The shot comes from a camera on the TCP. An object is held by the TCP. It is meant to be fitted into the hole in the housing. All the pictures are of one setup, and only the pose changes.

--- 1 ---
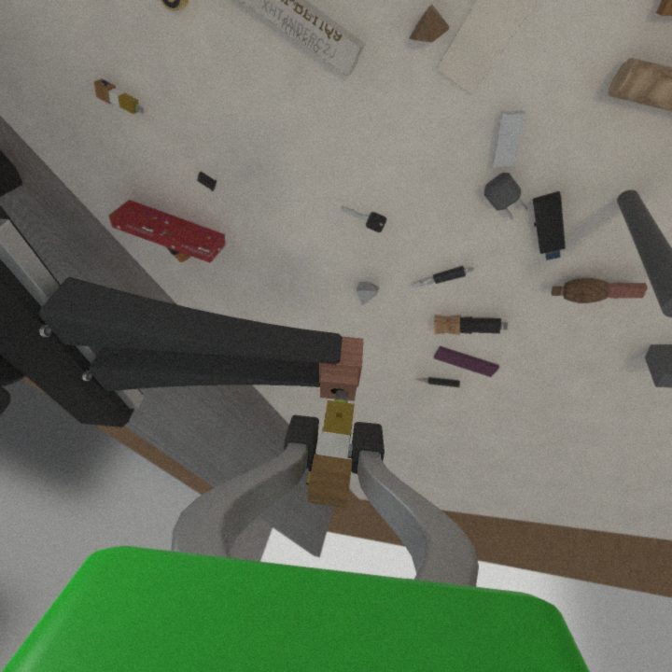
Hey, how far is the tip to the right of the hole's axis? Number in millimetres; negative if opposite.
+2
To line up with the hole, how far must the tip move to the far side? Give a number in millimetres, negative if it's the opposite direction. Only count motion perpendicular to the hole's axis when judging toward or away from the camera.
0
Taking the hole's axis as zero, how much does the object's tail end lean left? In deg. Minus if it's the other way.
+2.2
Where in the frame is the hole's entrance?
(338, 391)

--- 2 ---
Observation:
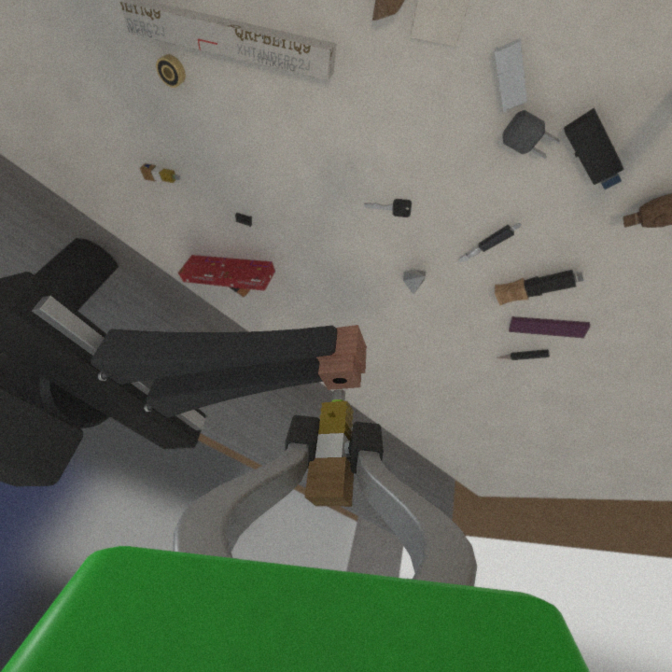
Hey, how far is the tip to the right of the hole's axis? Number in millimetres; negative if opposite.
0
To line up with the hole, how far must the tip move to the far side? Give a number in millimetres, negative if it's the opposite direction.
0
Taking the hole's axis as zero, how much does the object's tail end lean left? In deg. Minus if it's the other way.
0.0
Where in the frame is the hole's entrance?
(339, 380)

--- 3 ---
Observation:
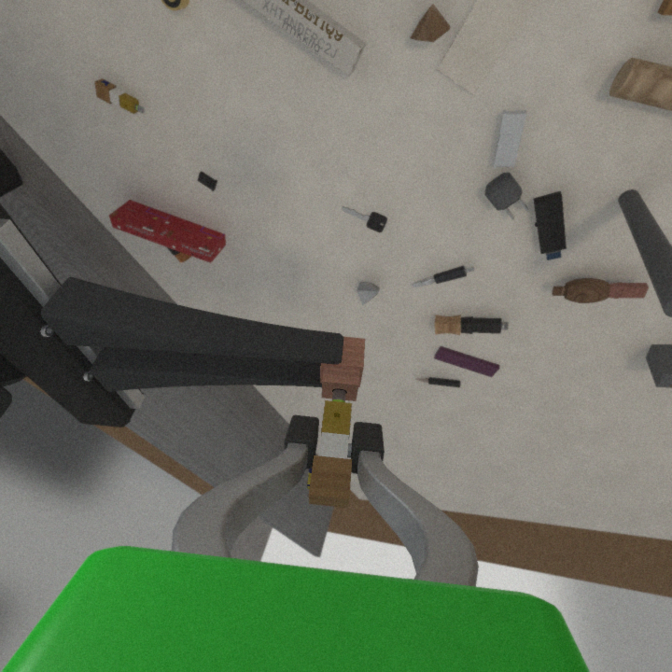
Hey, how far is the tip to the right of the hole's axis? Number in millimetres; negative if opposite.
0
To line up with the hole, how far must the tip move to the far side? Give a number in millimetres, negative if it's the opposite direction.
0
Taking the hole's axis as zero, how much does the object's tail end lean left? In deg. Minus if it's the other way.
0.0
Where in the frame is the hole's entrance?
(339, 391)

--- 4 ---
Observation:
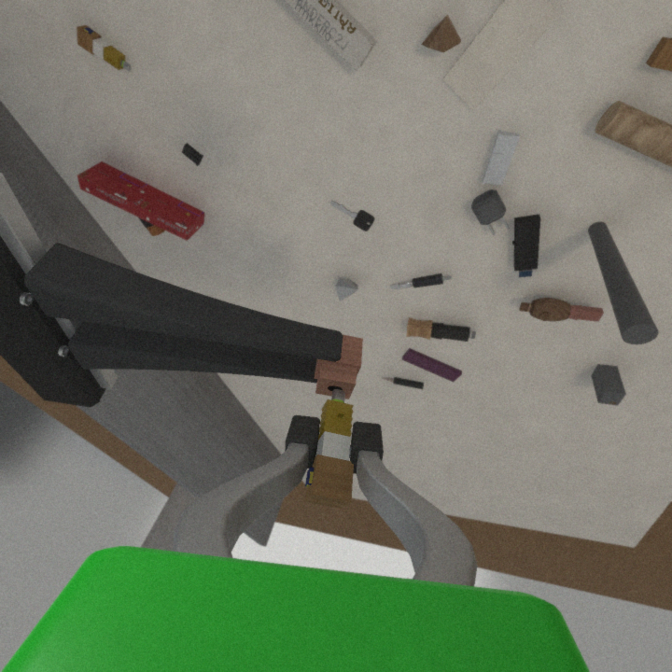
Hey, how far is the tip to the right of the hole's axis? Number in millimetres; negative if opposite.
+2
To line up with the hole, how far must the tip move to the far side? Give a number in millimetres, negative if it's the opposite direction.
+1
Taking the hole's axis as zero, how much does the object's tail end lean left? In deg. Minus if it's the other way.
0.0
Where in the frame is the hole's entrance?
(335, 388)

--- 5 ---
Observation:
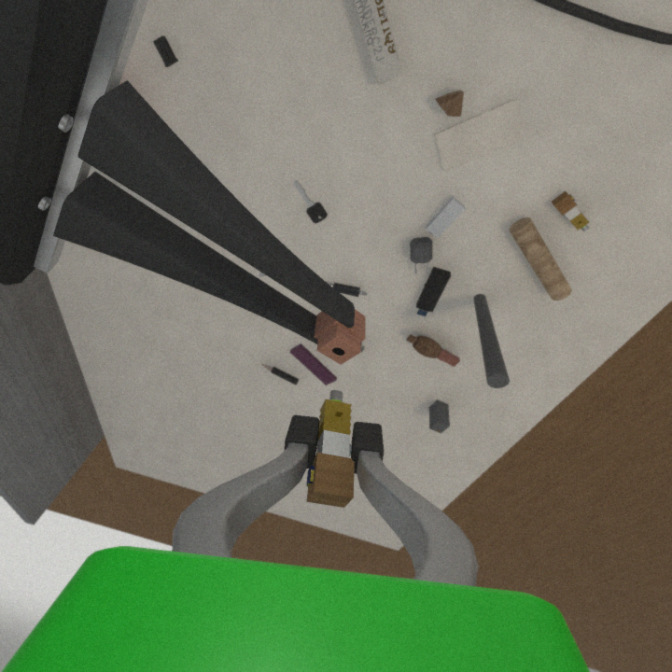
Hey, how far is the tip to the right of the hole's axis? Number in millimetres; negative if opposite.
0
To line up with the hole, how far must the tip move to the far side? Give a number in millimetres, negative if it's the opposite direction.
-1
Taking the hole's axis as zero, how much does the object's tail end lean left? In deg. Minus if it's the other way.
-0.1
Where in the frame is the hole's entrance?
(338, 351)

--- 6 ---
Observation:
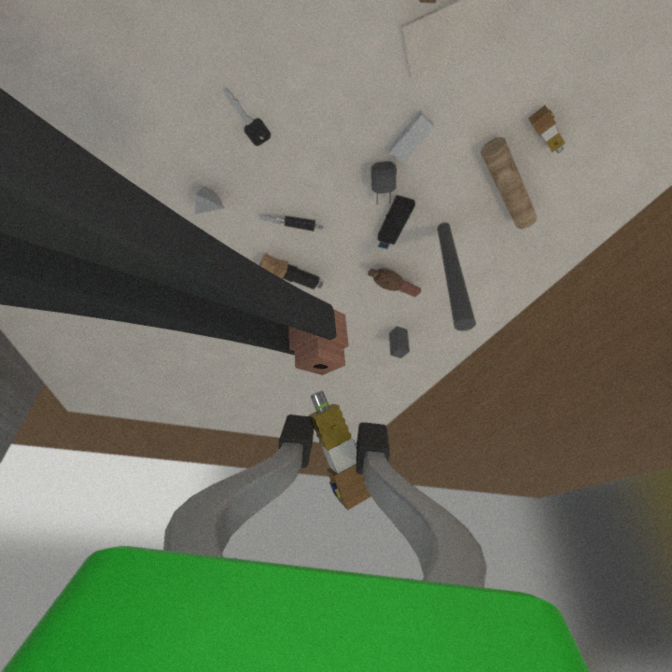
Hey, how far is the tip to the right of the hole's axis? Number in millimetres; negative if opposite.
-2
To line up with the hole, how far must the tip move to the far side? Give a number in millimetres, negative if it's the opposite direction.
-2
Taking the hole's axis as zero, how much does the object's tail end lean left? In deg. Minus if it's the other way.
-18.3
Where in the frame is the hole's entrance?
(320, 366)
